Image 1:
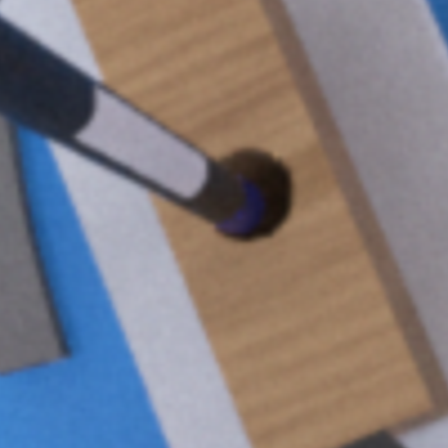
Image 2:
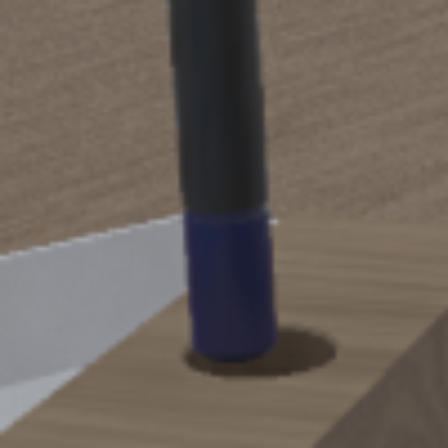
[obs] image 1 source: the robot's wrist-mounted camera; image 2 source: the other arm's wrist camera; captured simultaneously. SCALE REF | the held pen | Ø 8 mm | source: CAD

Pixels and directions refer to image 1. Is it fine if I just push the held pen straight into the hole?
Yes. It's lined up and straight, so guide it straight in.
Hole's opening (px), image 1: [247, 195]
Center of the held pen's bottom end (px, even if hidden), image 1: [238, 207]
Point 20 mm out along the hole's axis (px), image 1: [219, 177]
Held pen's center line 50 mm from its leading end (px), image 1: [156, 159]
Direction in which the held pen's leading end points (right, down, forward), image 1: [0.31, 0.08, 0.95]
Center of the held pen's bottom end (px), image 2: [235, 351]
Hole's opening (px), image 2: [260, 350]
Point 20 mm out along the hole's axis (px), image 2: [247, 141]
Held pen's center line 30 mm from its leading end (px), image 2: [214, 32]
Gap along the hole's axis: 0 mm
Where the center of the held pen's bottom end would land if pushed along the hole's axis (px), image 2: [235, 353]
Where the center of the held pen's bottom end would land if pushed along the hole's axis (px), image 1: [238, 207]
